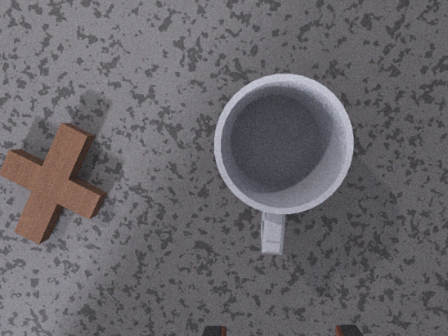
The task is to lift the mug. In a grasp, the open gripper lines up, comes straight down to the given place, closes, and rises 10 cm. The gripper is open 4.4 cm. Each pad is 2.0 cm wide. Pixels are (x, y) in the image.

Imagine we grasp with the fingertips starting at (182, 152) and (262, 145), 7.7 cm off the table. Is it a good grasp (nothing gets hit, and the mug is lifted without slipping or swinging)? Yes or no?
Yes
